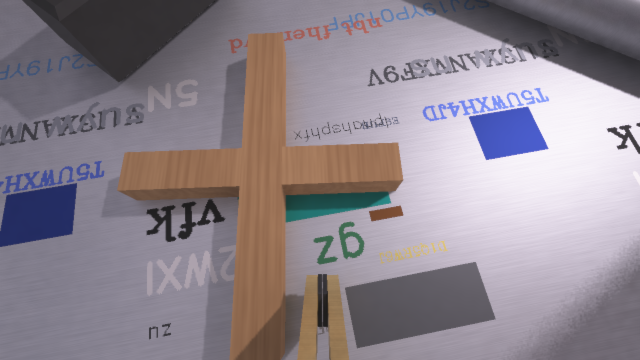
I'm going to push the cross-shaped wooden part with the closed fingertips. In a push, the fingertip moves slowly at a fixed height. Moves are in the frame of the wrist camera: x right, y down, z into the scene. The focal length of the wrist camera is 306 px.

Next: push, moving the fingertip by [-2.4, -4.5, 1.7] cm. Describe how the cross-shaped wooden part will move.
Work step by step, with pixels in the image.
The push goes from [322, 289] to [263, 165].
In the image, it goes mostly up.
The center of mass is at [264, 172].
The push's line passes through the center of mass.
Pushing up, through the center of mass, slides it with almost no turn.
Answer: It slides along with almost no turn.

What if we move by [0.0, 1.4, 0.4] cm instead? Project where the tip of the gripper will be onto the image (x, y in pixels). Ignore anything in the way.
[322, 323]
